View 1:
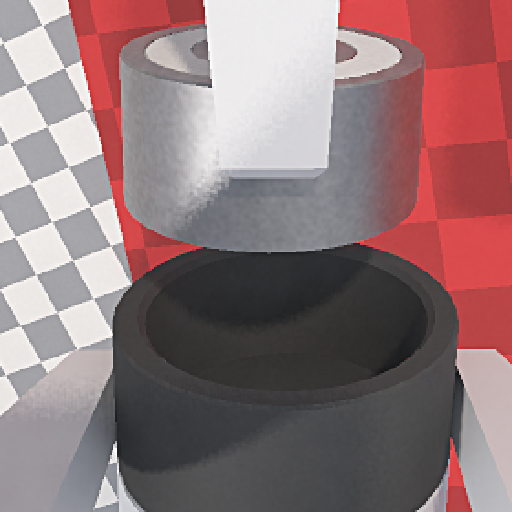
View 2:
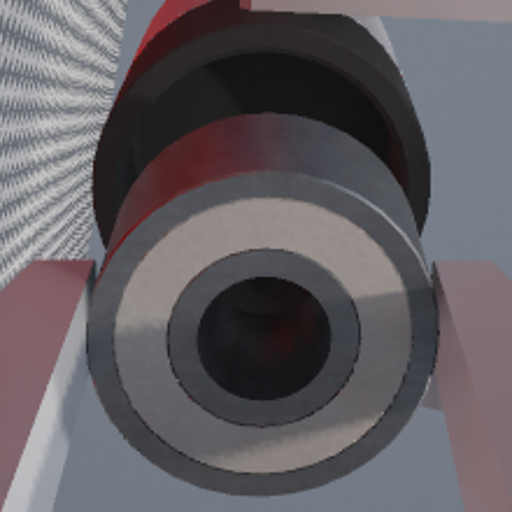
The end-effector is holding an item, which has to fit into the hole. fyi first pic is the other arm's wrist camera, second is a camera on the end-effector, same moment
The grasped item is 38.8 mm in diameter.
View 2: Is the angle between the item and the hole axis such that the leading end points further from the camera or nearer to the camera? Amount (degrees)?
0°
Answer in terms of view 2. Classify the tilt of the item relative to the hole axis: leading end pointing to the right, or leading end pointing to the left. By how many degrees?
0°
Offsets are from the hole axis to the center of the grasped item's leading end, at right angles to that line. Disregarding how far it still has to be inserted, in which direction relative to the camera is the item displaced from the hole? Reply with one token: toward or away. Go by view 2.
away
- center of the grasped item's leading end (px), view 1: (273, 189)
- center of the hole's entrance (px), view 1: (288, 305)
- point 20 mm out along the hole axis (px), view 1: (290, 171)
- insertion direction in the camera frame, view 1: [-0.03, 0.97, 0.25]
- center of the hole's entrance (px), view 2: (263, 188)
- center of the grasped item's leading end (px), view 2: (266, 260)
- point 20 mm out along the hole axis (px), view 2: (260, 251)
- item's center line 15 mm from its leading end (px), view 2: (264, 319)
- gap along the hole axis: 17.6 mm
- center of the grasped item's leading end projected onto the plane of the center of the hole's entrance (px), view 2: (267, 204)
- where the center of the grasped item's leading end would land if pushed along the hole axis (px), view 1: (271, 308)
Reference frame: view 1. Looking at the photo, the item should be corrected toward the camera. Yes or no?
No
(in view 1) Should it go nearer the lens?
No
